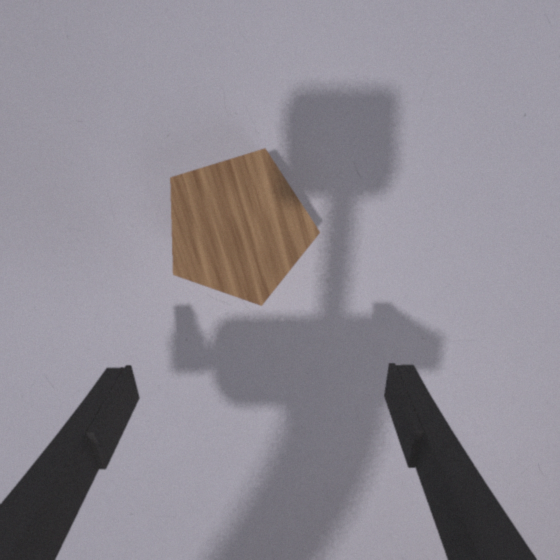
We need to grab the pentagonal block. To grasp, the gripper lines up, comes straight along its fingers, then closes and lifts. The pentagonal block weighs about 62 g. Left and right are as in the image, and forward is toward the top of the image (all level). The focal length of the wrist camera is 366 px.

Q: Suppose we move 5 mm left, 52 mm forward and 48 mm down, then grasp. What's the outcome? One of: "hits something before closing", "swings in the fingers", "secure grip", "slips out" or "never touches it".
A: secure grip

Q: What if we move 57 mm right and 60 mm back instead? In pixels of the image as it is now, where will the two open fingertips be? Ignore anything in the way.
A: [283, 514] and [514, 513]

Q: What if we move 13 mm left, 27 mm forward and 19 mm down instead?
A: [118, 300] and [346, 298]

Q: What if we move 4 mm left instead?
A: [126, 381] and [375, 379]

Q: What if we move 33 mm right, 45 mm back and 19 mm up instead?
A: [216, 521] and [486, 520]
